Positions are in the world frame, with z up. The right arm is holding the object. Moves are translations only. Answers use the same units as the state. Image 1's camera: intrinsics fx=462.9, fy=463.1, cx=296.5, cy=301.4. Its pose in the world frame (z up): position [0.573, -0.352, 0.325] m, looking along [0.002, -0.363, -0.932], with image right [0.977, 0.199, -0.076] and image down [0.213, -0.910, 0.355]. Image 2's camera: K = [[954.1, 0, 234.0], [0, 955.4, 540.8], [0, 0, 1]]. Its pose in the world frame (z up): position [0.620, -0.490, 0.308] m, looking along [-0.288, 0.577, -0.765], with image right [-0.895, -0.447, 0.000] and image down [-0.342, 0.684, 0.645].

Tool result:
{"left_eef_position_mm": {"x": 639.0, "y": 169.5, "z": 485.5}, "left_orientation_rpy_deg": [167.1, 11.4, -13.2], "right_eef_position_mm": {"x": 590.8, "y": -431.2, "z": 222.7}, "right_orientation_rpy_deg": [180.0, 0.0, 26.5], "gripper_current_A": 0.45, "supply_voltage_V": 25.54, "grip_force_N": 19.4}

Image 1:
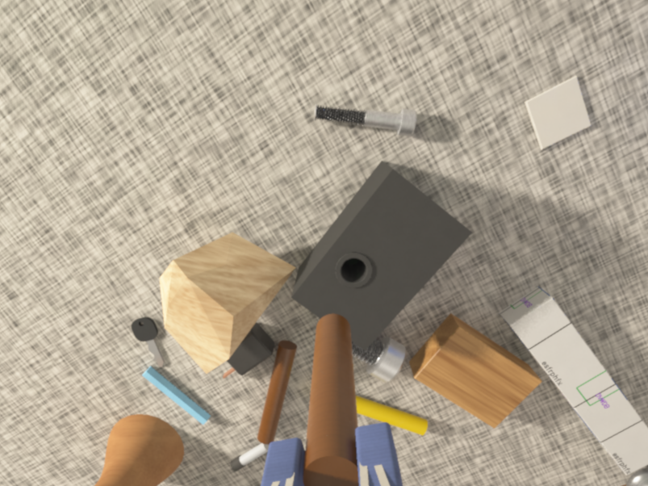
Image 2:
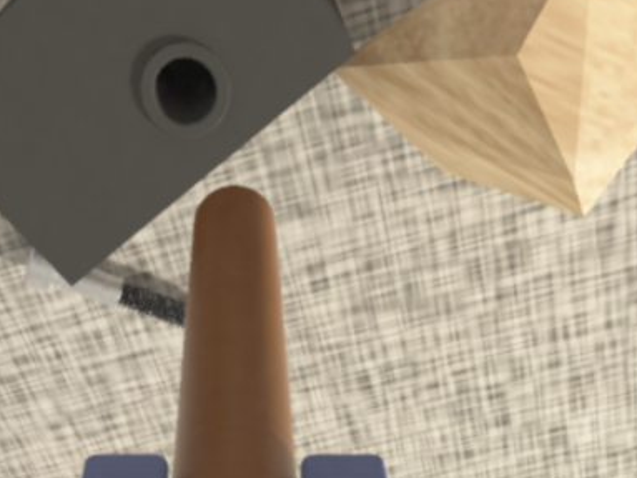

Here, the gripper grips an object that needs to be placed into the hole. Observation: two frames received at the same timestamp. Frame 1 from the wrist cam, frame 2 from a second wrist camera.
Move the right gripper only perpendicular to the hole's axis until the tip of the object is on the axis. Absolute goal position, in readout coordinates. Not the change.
{"x": 601.8, "y": -426.8, "z": 222.7}
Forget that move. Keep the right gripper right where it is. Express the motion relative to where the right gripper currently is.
{"x": 0.0, "y": 0.0, "z": 0.0}
